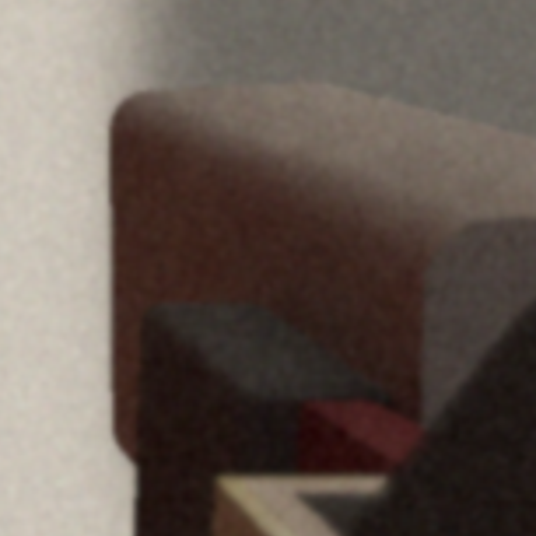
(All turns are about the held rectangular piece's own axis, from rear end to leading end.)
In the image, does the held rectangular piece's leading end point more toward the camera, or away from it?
away

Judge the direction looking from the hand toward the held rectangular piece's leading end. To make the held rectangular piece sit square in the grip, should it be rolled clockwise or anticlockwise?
clockwise
